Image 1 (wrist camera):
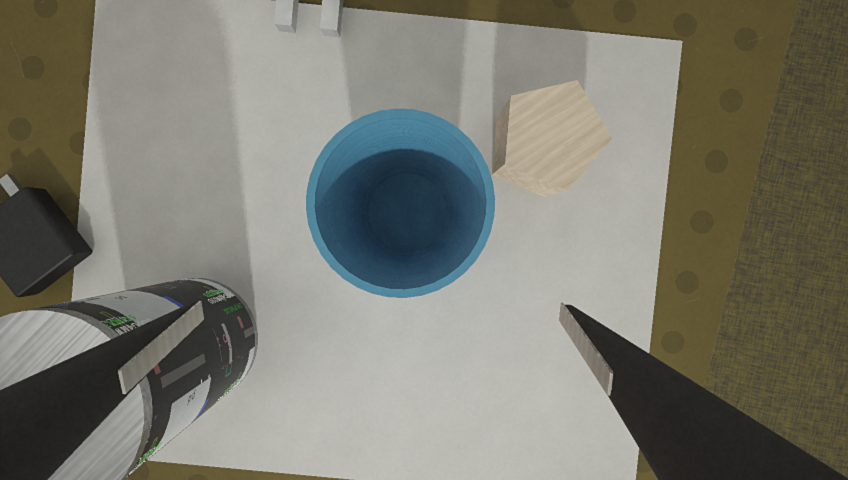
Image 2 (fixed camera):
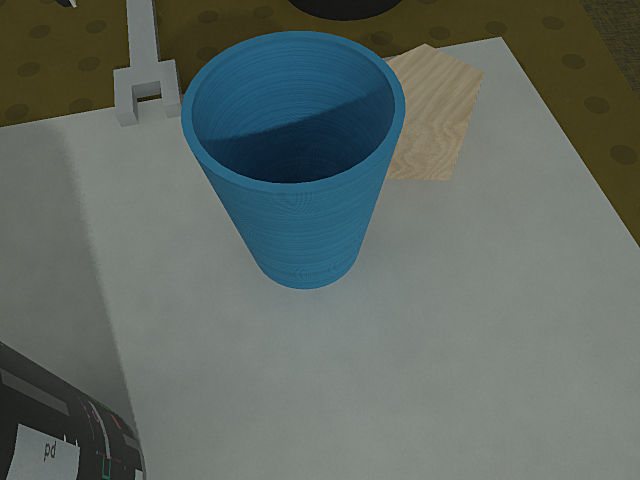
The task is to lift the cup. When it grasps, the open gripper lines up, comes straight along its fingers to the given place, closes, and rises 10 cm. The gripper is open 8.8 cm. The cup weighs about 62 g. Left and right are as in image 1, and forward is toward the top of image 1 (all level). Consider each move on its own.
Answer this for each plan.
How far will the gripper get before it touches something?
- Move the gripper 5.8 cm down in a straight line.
All the way
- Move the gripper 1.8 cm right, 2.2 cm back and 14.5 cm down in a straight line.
All the way
